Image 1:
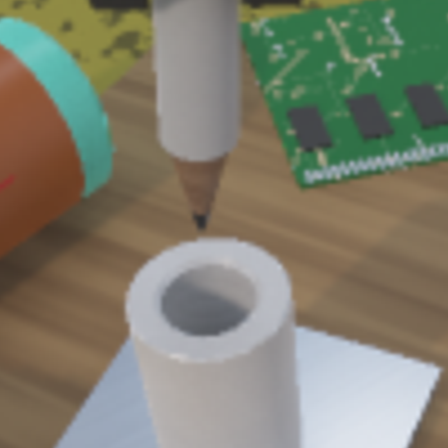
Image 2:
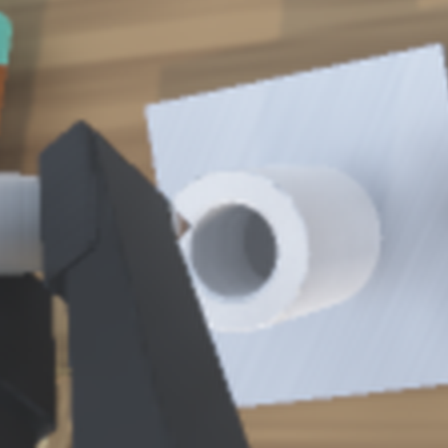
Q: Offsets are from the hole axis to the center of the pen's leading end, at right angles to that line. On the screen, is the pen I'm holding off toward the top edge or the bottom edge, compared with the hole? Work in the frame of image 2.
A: top
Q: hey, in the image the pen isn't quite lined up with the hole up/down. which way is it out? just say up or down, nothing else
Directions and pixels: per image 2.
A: up
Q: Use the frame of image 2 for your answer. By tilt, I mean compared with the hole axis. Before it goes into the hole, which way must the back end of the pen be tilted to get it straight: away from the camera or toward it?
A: The back end must be tilted 5° away from the camera.
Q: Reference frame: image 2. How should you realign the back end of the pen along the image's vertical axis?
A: Tilt it down
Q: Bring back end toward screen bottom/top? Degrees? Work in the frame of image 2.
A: Toward screen bottom, 3°
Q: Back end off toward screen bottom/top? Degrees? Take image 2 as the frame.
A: Toward screen top, 3°
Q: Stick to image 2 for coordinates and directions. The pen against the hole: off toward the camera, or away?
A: away
